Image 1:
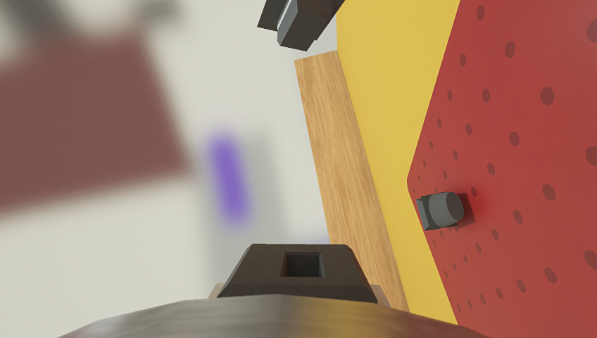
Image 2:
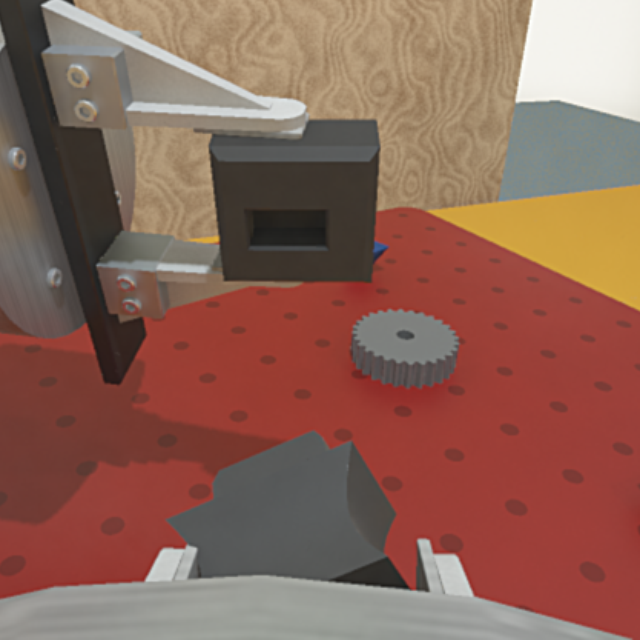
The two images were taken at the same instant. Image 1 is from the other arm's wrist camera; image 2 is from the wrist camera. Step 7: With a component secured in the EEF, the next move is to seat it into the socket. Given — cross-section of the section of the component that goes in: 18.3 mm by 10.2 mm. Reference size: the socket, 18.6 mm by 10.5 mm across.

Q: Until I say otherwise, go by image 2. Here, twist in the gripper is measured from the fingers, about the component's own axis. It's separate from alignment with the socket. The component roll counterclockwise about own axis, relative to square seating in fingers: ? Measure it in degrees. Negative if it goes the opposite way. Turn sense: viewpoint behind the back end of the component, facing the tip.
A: 22
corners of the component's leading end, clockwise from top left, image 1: (297,12), (328,20), (306,51), (279,46)
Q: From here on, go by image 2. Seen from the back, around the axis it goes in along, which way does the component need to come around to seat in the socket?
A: Clockwise
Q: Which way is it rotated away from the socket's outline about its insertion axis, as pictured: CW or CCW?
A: CCW
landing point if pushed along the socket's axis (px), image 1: (302,260)
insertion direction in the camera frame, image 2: [0.03, -0.61, 0.79]
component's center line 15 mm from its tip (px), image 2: (294,553)
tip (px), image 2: (277,465)
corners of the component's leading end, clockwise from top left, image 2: (219,470), (313,430), (333,460), (244,498)
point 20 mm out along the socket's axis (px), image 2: (282,281)
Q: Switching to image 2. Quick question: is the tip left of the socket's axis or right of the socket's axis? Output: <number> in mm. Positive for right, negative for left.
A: 2.0
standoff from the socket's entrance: 67.1 mm
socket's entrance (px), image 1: (303,263)
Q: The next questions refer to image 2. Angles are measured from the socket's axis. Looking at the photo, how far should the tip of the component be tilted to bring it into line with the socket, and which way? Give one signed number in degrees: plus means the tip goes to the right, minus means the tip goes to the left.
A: 13°
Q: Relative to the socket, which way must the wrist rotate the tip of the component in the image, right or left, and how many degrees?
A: Right, 13 degrees
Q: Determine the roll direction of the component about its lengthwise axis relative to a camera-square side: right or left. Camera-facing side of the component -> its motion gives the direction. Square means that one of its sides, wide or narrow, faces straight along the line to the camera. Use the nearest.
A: left
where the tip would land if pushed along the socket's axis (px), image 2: (295,229)
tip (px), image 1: (302,33)
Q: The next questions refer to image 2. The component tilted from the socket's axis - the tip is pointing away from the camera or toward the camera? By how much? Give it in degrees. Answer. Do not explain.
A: away, 1°
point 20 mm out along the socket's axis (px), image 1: (303,195)
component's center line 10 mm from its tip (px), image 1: (302,3)
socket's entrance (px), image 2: (287,230)
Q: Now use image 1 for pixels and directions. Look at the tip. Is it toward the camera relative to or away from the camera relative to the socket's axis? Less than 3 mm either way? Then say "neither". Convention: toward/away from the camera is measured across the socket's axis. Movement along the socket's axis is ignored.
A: neither
